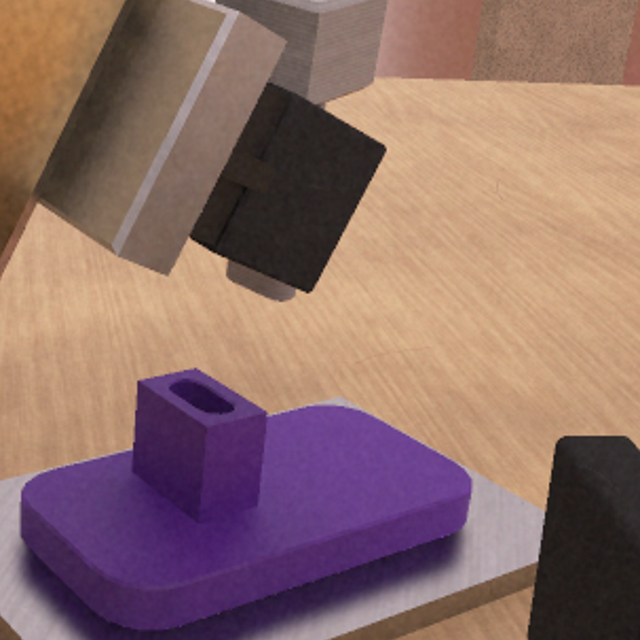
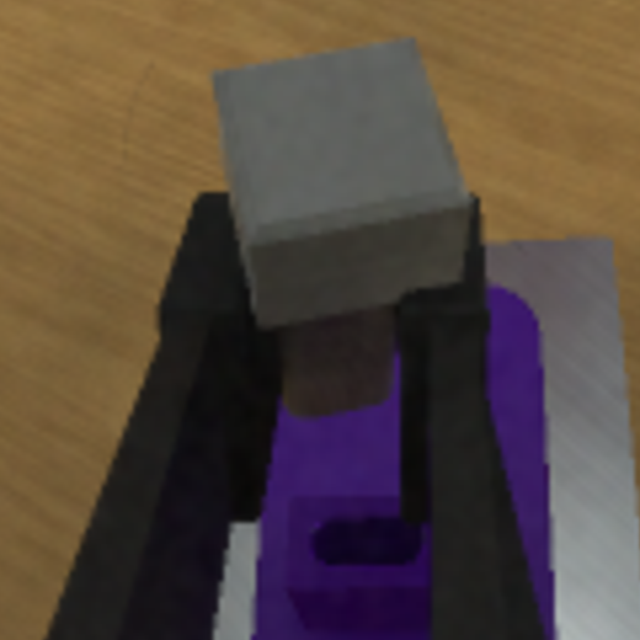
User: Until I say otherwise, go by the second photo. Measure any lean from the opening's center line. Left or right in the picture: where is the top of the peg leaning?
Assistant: Right
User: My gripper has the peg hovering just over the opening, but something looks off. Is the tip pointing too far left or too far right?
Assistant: Too far left.
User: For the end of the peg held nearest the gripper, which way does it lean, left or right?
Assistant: right
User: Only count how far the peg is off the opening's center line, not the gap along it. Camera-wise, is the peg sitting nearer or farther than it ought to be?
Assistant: farther
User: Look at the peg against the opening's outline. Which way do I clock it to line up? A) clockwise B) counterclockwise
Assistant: A
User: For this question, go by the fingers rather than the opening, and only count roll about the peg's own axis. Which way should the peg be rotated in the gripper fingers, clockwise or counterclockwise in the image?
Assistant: Clockwise
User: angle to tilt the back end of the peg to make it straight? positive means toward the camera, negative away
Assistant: -5°
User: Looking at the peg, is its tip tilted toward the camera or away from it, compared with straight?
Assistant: away
